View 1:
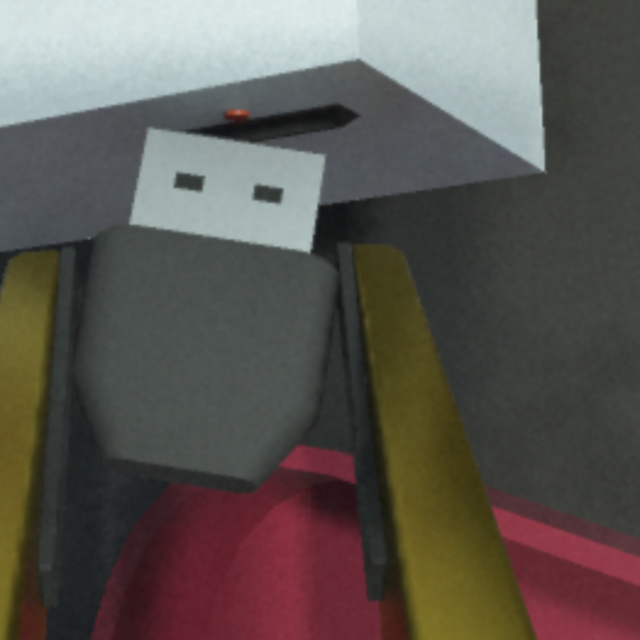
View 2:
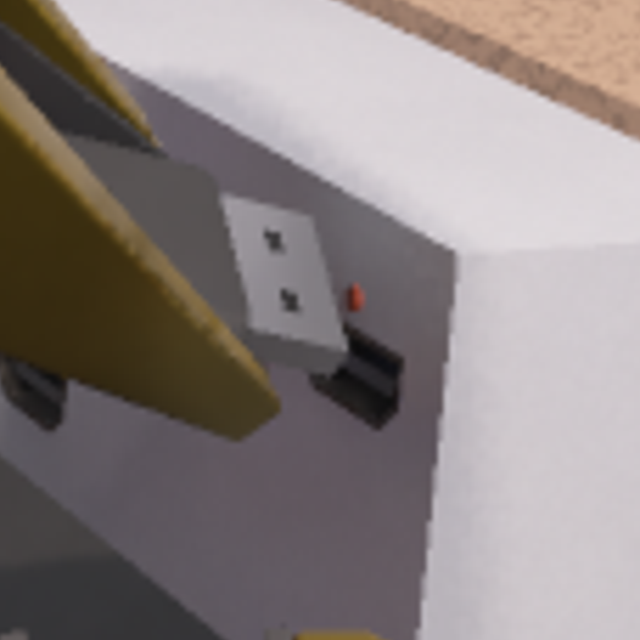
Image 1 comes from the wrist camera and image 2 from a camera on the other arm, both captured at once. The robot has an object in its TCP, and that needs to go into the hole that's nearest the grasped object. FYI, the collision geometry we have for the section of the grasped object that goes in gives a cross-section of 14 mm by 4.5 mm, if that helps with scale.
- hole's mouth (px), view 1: (267, 127)
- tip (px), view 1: (236, 151)
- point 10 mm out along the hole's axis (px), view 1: (271, 247)
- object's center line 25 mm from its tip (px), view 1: (183, 451)
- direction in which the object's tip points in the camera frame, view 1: [0.17, -0.93, 0.34]
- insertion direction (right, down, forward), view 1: [-0.02, -0.99, 0.16]
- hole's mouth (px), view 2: (348, 367)
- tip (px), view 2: (317, 304)
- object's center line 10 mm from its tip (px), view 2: (199, 276)
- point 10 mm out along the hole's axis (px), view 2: (230, 377)
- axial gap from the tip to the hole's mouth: 3.0 mm
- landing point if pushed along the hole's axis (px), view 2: (353, 302)
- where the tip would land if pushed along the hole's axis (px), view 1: (235, 114)
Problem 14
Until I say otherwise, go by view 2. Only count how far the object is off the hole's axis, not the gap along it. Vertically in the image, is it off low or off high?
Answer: High
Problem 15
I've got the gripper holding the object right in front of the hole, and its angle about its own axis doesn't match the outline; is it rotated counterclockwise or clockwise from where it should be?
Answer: It's rotated 29.4° clockwise from where it should be.
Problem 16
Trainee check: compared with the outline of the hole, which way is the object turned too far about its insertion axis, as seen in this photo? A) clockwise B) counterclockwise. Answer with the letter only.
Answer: A
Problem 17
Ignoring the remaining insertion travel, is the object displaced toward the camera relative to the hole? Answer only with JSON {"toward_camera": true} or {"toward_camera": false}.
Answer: {"toward_camera": true}
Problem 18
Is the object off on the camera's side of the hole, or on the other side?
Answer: the camera's side
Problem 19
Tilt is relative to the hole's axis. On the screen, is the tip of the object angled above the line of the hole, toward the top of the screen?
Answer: No
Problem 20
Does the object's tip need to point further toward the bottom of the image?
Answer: No
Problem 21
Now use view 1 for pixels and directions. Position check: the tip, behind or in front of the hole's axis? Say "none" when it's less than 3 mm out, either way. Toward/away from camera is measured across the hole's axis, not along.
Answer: in front
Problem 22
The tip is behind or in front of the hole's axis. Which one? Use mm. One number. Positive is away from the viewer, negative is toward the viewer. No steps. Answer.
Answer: -4.3
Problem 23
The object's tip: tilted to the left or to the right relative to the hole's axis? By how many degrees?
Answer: right, 10.4°
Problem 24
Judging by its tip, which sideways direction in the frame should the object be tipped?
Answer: Left
